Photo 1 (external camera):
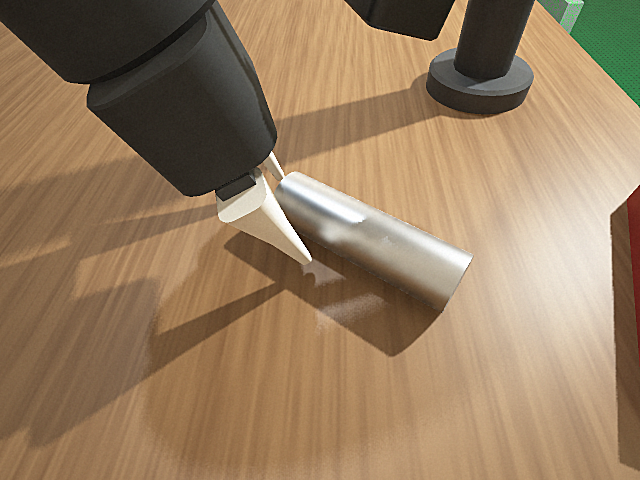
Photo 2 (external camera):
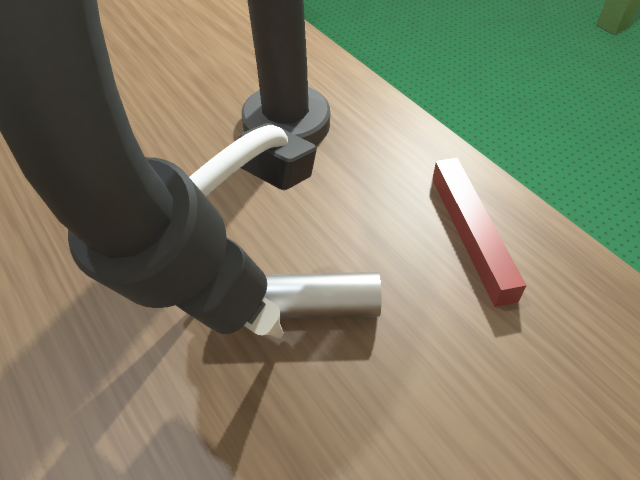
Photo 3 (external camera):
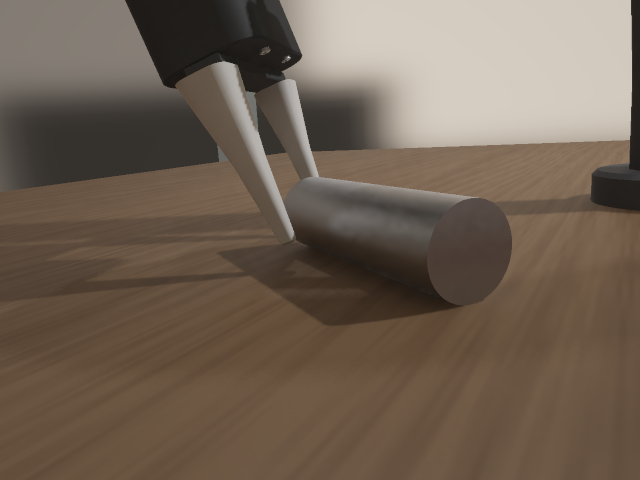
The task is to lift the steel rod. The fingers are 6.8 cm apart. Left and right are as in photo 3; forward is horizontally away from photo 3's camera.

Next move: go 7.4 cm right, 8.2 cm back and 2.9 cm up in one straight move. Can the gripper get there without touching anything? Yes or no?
No
